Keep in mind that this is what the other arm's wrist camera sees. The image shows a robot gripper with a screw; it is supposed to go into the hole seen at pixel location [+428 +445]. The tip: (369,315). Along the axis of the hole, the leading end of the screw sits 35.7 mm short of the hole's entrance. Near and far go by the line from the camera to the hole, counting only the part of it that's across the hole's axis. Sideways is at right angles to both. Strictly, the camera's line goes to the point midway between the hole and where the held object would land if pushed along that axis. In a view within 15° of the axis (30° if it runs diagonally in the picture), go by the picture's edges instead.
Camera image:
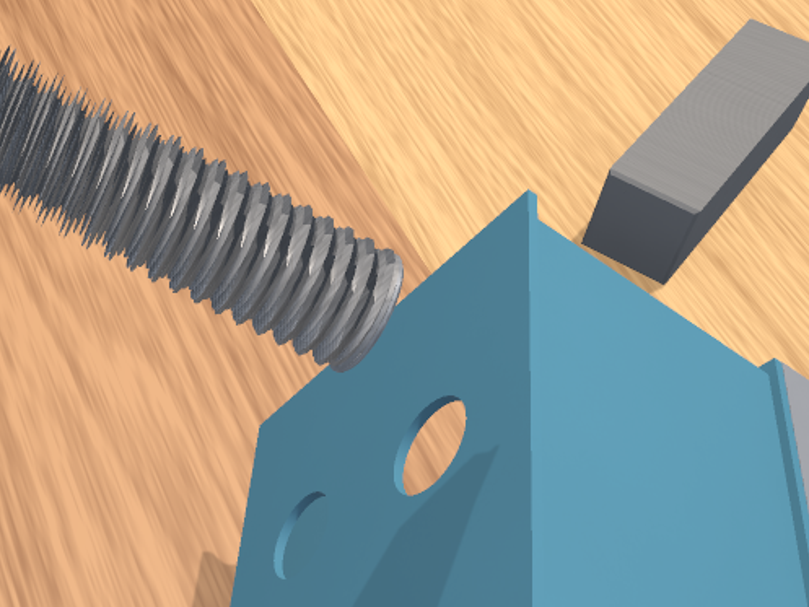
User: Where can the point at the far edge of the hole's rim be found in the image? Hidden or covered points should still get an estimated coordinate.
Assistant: (406,431)
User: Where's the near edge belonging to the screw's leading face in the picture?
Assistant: (387,323)
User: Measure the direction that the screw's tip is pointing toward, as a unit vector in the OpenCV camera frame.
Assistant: [0.88, 0.38, 0.28]
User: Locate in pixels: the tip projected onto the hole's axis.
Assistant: (270,360)
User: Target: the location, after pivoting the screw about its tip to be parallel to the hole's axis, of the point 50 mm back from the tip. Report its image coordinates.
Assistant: (68,140)
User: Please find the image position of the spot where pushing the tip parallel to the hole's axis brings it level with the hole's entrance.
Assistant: (544,417)
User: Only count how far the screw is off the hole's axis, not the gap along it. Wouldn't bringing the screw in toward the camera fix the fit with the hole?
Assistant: No
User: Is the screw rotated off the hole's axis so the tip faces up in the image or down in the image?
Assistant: up
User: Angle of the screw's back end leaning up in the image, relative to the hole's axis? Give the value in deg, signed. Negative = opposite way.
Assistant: -3
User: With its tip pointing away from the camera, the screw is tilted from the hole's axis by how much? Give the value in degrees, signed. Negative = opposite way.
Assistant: -5
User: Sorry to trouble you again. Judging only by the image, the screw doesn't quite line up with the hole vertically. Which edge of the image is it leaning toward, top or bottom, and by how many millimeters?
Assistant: Top, 13.8 mm
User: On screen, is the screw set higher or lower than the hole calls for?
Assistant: higher
